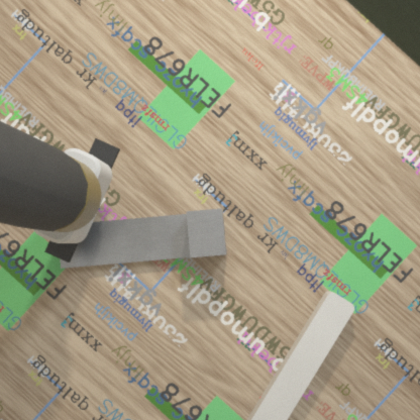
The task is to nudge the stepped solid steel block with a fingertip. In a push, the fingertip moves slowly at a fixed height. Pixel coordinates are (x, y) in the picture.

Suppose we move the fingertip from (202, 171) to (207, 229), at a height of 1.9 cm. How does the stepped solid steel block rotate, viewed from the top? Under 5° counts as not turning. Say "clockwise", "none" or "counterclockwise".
clockwise
